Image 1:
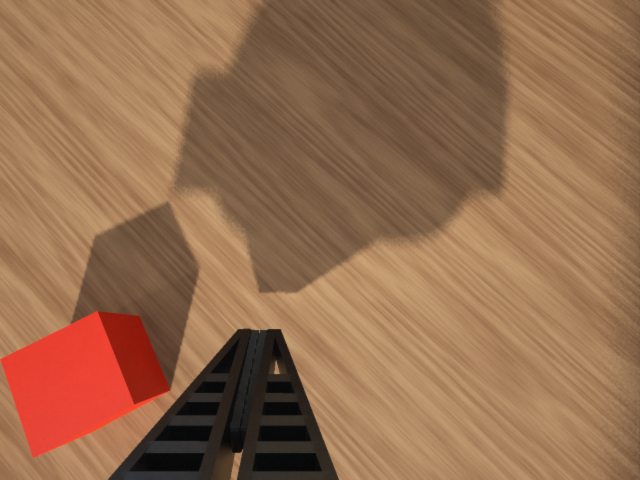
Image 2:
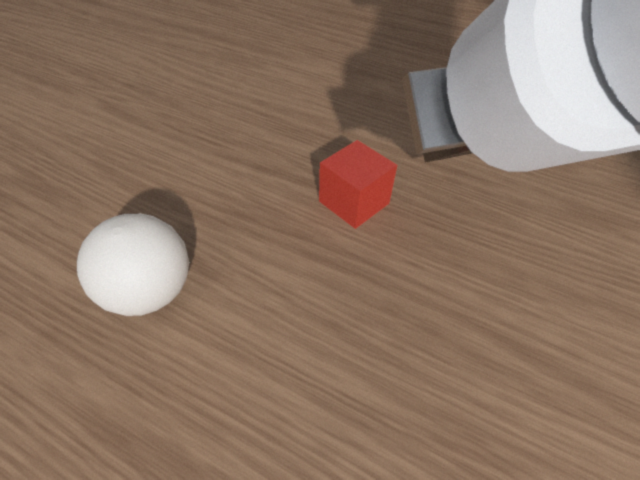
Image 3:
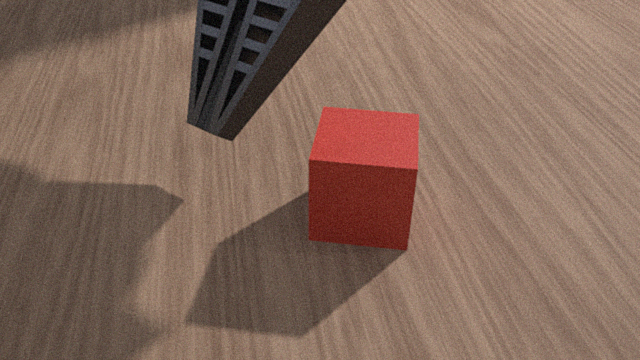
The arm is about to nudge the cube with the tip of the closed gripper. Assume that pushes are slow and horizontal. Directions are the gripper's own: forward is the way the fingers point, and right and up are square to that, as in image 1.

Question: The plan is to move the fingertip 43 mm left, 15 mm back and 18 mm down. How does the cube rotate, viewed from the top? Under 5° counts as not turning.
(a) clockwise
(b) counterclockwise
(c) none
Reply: a

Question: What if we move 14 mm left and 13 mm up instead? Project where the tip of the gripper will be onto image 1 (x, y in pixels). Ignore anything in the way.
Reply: [210, 304]

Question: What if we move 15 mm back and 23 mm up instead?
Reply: [247, 305]

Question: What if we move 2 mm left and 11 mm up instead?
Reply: [249, 309]

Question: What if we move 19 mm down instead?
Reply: [263, 387]
